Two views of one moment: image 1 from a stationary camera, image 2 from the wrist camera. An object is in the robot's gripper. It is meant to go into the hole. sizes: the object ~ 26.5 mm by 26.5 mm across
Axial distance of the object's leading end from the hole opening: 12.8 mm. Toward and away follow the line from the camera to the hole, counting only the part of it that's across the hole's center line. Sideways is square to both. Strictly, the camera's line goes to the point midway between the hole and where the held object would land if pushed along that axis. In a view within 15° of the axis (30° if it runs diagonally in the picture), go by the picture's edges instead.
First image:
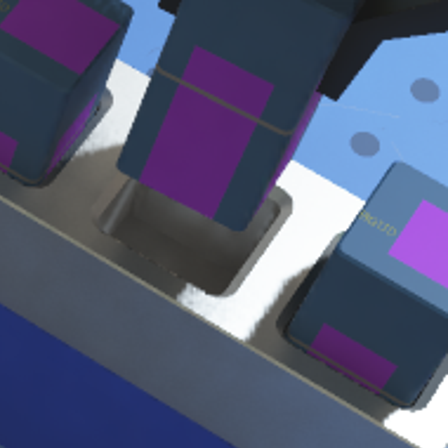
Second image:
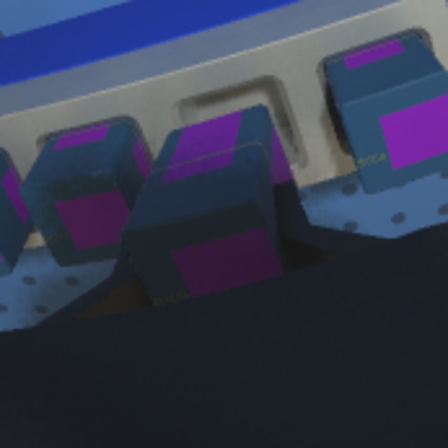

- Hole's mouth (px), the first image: (192, 209)
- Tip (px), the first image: (204, 162)
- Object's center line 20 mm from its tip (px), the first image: (239, 82)
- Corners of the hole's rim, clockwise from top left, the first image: (164, 128), (288, 200), (222, 294), (95, 218)
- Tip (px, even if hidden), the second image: (233, 162)
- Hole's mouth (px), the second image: (240, 138)
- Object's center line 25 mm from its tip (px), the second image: (224, 209)
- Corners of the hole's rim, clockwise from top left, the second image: (174, 108), (274, 79), (303, 165), (208, 191)
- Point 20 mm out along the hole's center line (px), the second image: (240, 175)
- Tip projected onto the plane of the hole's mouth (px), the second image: (233, 139)
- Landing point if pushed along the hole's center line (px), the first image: (184, 204)

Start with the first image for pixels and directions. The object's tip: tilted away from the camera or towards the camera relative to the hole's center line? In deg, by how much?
7° towards

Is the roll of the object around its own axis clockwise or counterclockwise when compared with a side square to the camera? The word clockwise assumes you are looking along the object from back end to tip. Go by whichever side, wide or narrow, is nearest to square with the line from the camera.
Clockwise

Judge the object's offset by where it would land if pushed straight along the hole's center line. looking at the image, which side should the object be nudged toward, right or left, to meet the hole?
right

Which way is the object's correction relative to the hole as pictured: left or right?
Right

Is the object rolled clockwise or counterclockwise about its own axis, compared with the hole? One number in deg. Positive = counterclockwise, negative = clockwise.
+2

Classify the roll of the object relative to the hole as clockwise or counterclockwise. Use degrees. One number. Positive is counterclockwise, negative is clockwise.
+2

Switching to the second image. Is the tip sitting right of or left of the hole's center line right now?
Left

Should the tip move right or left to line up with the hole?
Right

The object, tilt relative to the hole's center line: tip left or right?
Right
